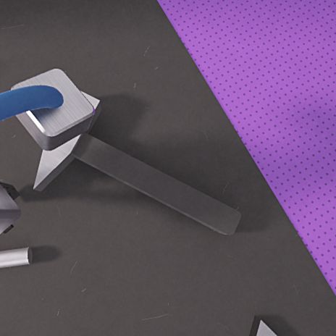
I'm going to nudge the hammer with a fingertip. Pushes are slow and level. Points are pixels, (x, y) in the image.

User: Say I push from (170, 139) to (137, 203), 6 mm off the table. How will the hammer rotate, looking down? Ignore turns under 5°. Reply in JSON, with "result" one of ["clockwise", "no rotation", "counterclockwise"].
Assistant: {"result": "clockwise"}
